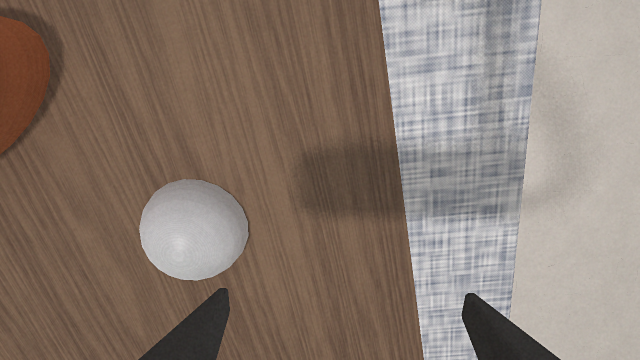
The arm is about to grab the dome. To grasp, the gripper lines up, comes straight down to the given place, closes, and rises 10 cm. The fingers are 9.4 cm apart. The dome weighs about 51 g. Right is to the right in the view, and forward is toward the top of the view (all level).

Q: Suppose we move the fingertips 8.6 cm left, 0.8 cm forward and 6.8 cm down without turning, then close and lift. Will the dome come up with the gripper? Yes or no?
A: No

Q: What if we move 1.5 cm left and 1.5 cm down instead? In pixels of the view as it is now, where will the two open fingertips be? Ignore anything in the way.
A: (204, 275) and (417, 280)

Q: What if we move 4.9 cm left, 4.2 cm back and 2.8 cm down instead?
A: (155, 326) and (337, 330)
